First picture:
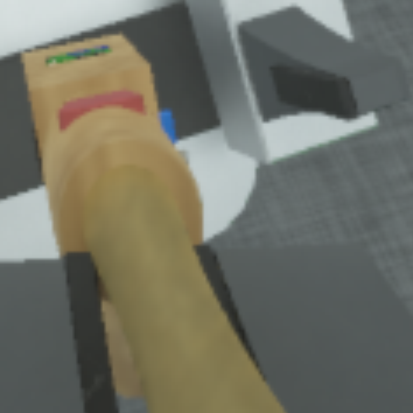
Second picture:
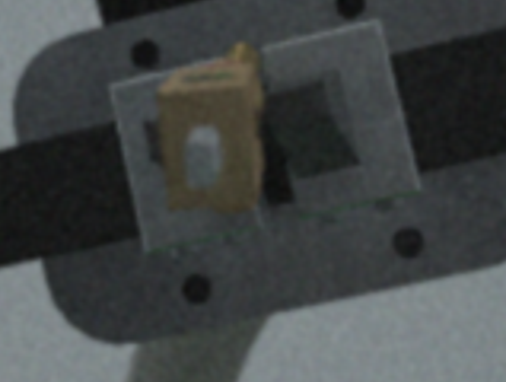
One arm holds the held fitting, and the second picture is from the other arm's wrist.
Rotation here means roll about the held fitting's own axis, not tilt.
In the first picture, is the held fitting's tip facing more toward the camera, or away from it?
Away

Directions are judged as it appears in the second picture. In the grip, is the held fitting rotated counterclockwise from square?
No
